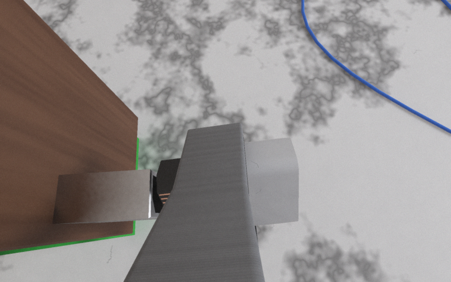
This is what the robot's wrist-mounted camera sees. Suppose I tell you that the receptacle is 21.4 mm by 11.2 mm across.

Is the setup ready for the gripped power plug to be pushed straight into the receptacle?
No. Tilt the gripped power plug's tail end 3 deg down in the image and 5 deg farther from the camera, pivoting on its leading end. Roll it 36 deg counterclockwise, as seen from its tail end. Shift the gripped power plug 4.1 mm farther from the camera. Then guide it straight in.
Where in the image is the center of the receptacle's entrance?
[162, 196]
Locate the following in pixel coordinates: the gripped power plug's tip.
[167, 195]
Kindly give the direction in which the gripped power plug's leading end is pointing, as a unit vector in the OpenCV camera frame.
[-0.99, 0.13, 0.10]
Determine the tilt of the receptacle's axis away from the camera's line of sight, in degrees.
74
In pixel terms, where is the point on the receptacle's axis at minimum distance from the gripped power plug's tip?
[170, 195]
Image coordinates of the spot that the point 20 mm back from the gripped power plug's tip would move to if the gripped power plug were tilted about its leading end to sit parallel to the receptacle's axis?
[228, 191]
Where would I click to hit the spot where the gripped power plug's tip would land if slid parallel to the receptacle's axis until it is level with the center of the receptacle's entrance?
[158, 195]
